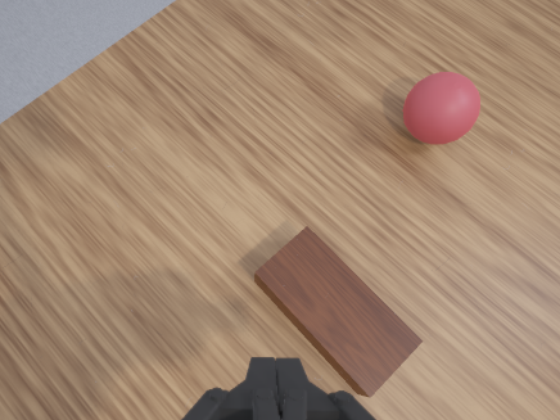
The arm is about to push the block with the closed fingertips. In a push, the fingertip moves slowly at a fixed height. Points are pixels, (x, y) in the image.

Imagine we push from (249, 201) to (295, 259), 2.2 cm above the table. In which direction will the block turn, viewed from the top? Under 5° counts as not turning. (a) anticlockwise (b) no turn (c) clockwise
b
